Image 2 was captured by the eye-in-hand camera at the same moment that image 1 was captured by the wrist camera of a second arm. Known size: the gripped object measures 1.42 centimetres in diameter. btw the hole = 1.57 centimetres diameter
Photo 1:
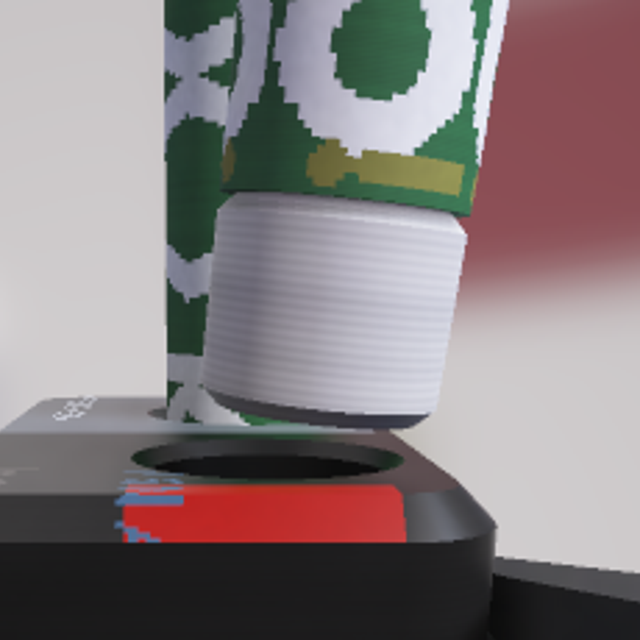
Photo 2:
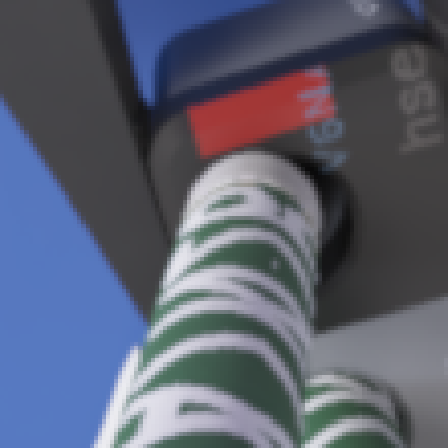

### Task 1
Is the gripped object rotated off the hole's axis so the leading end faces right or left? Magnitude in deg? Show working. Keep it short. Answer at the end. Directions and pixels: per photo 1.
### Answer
Leading end at (315, 411)
10 mm back along its center line: (339, 234)
If it were straight, that would be at (321, 233)
The difference has a component of 17.6 px right
At about 17.52 px/mm, that's 17.6 / 17.52 = 1.0 mm
Its tail end leans asin(1.0 / 10) = 6° that way, so its leading end points left
=> Left, 6°
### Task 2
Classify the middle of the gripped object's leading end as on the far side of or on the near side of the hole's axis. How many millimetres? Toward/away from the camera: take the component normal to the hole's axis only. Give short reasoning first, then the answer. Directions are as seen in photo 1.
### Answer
Photo 1: leading end at (315, 411), hole at (266, 456)
Photo 2: leading end at (253, 217), hole at (283, 232)
Let g be the gap along the axis, d the offset away from photo 1's camera, and s the offset to the right in photo 1
s ≈ 2.9 mm
In photo 1 it looks 2.7 mm out along the axis: 0.99 g + 0.15 d = 2.7
In photo 2 it looks -2.3 mm out along the axis: 0.3 g + 0.95 d - 0.03 s = -2.3
Solving: g = 3.2 mm, d = -3.4 mm
=> Near side, 3.4 mm
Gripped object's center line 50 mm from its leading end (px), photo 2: (217, 396)
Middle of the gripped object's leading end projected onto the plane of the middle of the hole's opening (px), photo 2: (252, 208)
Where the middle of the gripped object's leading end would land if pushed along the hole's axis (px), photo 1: (313, 465)
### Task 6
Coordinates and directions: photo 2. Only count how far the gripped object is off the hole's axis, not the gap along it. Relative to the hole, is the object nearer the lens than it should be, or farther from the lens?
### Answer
Nearer
